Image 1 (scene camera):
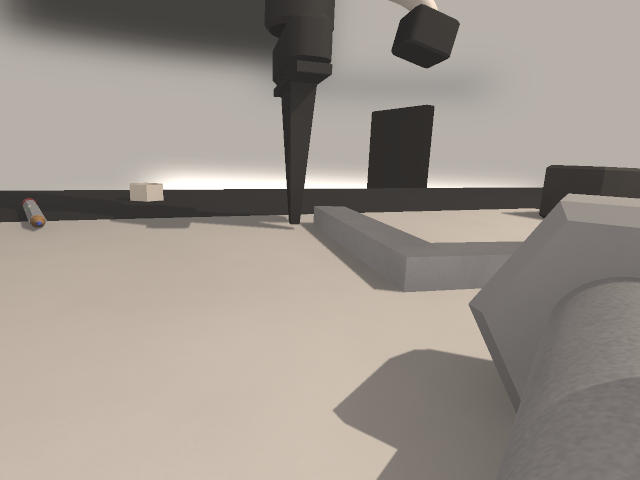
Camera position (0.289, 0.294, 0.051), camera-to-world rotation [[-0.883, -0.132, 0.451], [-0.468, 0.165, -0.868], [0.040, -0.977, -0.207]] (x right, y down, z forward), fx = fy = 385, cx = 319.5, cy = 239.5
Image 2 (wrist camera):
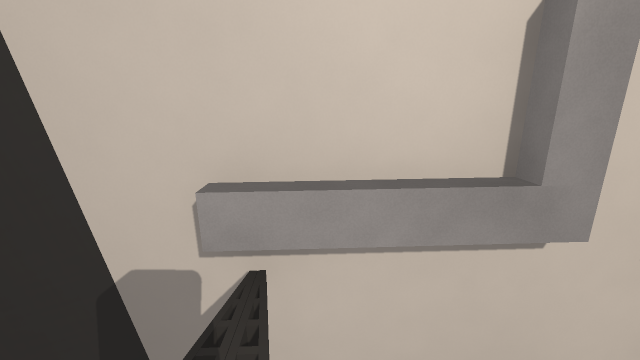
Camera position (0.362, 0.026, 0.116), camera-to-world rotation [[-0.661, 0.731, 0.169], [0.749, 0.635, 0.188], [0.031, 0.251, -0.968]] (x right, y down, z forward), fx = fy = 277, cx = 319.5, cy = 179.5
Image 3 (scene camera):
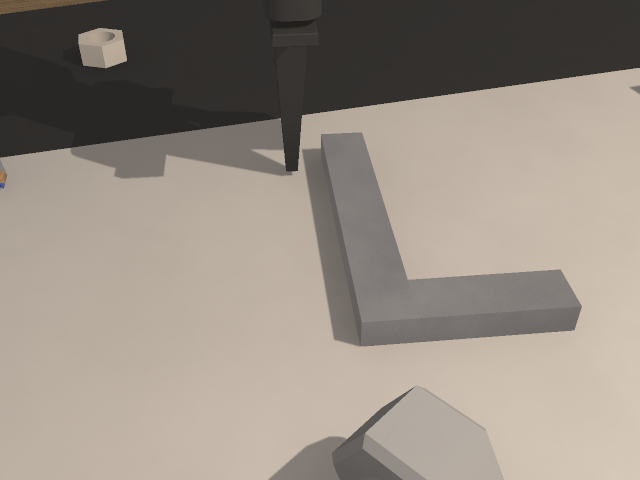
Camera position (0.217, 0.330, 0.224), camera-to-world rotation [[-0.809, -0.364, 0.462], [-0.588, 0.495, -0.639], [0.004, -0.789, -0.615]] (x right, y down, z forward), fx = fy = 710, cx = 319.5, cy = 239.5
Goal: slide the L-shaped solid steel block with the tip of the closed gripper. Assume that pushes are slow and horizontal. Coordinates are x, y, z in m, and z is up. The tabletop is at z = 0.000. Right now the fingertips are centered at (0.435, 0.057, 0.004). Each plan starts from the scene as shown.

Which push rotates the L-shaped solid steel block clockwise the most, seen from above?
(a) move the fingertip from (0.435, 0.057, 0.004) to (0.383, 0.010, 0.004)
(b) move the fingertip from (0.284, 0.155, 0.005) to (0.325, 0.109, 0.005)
(a)

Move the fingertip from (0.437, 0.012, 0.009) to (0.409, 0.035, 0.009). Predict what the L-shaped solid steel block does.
It slides along with almost no turn.

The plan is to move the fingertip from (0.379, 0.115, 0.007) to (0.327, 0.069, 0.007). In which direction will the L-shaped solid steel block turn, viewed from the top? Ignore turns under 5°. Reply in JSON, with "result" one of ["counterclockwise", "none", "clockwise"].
{"result": "none"}

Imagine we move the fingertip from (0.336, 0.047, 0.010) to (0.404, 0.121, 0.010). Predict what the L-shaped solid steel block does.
It slides, and turns counterclockwise by about 35° (seen from above).

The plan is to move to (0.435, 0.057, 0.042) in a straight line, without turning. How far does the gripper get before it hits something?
All the way

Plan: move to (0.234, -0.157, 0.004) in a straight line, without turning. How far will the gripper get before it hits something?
About 0.016 m

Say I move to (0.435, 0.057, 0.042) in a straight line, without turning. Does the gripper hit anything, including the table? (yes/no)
no

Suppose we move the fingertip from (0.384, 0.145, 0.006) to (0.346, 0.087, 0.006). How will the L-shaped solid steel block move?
It slides along with almost no turn.

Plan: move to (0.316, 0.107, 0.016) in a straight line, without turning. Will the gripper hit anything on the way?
Yes
